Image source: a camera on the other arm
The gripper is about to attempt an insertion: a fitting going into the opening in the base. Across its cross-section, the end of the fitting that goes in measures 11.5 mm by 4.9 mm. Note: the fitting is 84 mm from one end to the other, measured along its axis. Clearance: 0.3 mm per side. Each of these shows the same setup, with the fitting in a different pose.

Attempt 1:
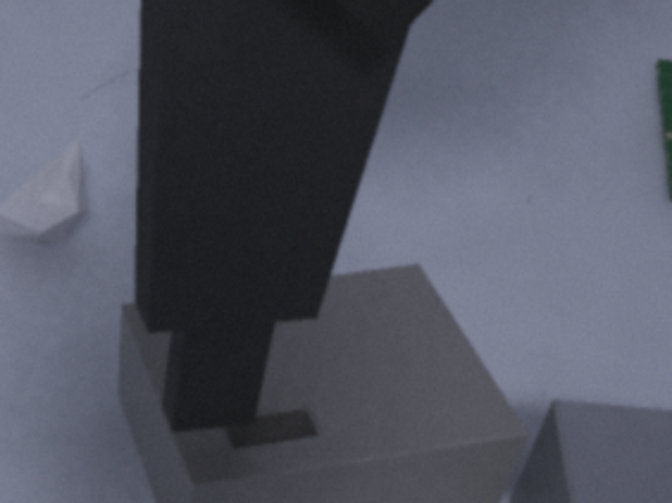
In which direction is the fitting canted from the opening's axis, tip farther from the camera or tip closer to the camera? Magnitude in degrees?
5° closer

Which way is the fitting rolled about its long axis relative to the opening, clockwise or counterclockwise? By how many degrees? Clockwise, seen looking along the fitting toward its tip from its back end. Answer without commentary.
0°

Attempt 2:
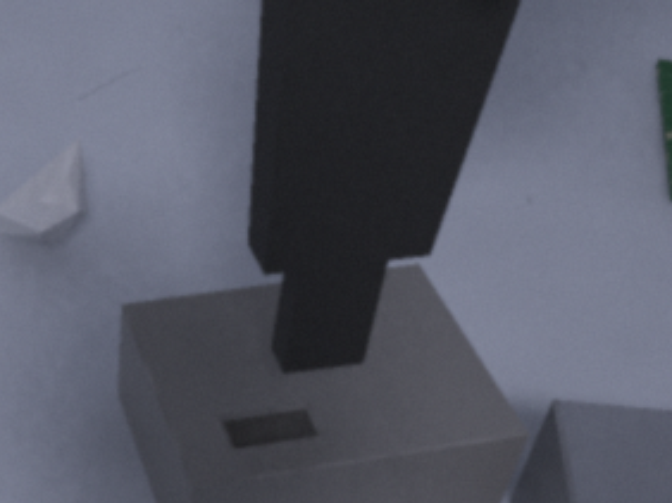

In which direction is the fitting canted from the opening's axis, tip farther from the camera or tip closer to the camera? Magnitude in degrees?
2° closer

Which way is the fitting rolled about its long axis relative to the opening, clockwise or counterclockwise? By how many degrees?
1° clockwise

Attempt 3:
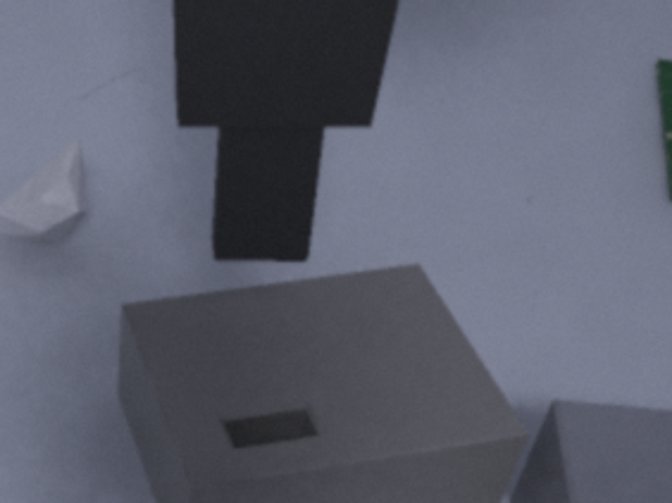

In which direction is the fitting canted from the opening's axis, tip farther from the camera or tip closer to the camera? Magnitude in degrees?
8° closer

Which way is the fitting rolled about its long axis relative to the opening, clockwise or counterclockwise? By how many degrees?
14° clockwise

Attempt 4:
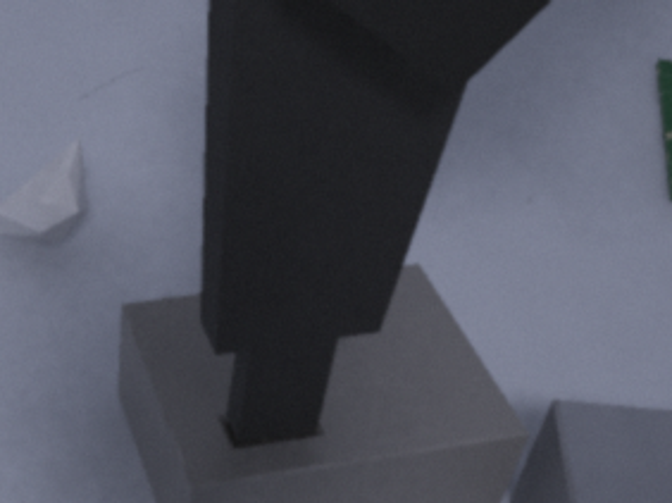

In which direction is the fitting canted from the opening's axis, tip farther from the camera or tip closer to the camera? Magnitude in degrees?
0°

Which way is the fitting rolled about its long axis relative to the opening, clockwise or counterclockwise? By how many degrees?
0°

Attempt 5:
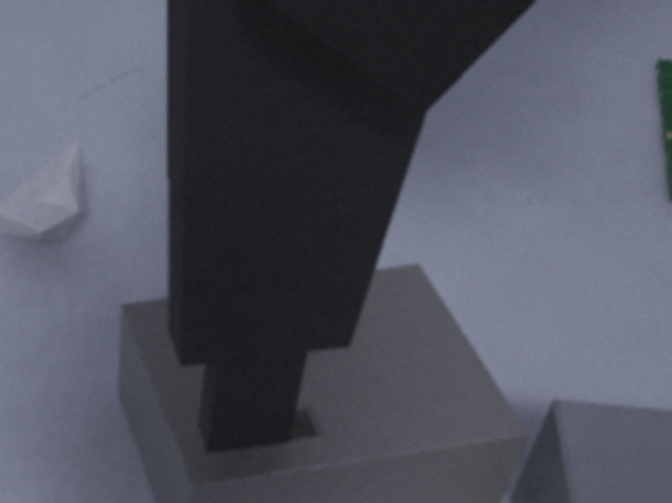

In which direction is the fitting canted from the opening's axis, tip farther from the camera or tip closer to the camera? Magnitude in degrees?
0°

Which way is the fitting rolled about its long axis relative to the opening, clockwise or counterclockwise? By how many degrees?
2° clockwise

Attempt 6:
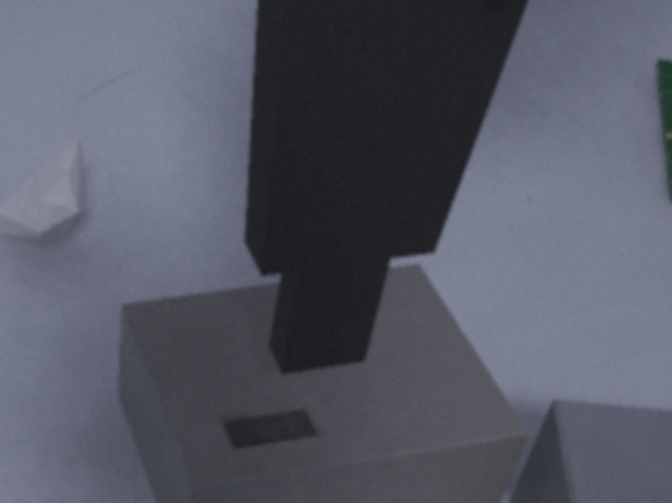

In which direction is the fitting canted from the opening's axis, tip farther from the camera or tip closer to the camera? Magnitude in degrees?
0°

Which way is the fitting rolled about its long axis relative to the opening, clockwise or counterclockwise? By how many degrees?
0°
